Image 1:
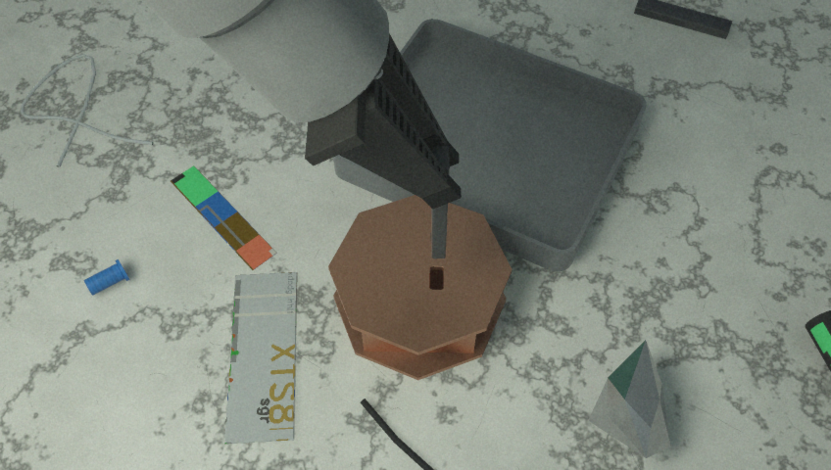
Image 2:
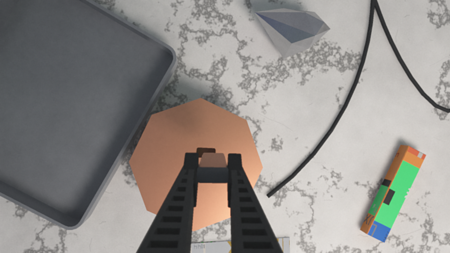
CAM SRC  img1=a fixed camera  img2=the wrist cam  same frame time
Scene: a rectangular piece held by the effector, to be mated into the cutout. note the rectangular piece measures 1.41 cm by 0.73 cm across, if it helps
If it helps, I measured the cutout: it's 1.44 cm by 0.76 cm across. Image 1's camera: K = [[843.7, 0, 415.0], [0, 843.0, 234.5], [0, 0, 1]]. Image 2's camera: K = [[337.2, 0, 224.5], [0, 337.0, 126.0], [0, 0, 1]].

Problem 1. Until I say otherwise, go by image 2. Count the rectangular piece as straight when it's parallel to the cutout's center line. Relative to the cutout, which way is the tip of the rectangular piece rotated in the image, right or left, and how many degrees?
Right, 4.0 degrees
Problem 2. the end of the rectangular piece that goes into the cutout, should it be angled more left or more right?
left
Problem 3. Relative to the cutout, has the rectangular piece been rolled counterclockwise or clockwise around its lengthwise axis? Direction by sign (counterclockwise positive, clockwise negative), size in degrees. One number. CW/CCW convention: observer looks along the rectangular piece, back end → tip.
+1.9
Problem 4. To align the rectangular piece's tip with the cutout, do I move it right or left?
Left
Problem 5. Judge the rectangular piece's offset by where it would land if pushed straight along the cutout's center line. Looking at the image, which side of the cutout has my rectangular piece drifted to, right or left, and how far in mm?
Right, 3.3 mm
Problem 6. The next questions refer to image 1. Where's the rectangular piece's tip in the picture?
(438, 247)
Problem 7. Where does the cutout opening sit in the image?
(436, 277)
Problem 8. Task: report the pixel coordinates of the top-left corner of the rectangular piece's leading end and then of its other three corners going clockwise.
(430, 236), (444, 236), (445, 258), (431, 258)
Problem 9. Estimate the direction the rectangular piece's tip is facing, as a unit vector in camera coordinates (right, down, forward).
[0.00, 0.59, 0.81]
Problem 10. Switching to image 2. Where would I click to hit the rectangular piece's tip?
(213, 158)
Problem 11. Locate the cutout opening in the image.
(205, 152)
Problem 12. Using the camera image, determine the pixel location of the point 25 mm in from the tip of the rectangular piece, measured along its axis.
(213, 163)
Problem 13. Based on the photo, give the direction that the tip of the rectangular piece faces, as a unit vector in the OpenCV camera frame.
[-0.03, -0.02, 1.00]
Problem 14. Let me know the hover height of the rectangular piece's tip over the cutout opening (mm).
37.4
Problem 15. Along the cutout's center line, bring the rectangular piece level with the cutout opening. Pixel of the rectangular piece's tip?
(210, 153)
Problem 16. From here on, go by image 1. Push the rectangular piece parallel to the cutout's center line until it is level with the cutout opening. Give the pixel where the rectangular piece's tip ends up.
(436, 283)
